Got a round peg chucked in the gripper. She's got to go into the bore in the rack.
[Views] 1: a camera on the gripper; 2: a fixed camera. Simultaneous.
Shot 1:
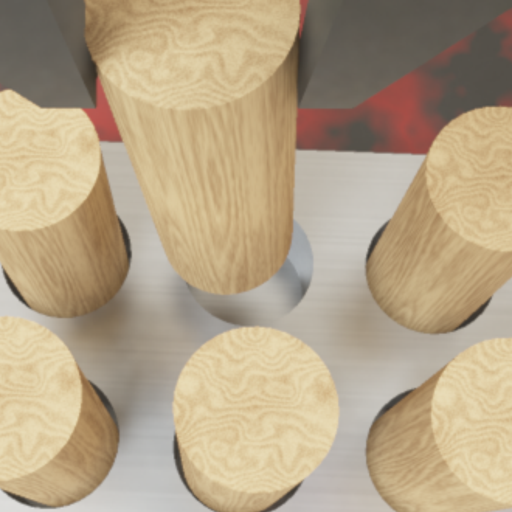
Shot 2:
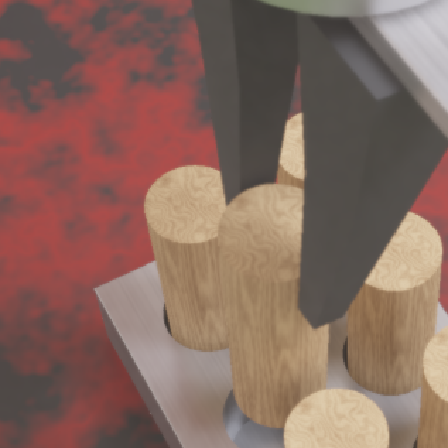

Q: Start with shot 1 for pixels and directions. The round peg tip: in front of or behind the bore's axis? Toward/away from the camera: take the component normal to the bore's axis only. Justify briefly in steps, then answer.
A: Shot 1: tip at (226, 231), bore at (248, 262)
Shot 2: tip at (279, 384), bore at (272, 412)
Let g be the gap along the axis, d the offset away from shot 1's camera, and s the offset to the right in shot 1
s ≈ -5.3 mm
In shot 1 it looks 5.5 mm out along the axis: 0.28 g + 0.96 d + 0.04 s = 5.5
In shot 2 it looks 7.6 mm out along the axis: 0.46 g - 0.27 d + 0.85 s = 7.6
Solving: g = 25.5 mm, d = -1.5 mm
Answer: In front

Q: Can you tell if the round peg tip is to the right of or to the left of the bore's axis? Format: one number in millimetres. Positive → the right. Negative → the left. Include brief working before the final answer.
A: Tip at (226, 231), bore at (248, 262)
Gap along the axis ≈ 25.5 mm
Pushed straight in, it lands at (224, 265)
Its miss has a component of 23.2 px to the left
Scale that way ≈ 4.42 px/mm
Offset = 23.2 / 4.42 = 5.2 mm
Answer: -5.2

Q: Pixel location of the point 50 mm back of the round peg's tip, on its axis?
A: (210, 131)

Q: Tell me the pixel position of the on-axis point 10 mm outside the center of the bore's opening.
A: (250, 249)

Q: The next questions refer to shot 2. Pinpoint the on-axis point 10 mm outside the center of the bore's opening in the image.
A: (270, 397)

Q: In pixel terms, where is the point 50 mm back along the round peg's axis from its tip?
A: (277, 304)

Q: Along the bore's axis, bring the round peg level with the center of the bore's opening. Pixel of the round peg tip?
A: (284, 425)
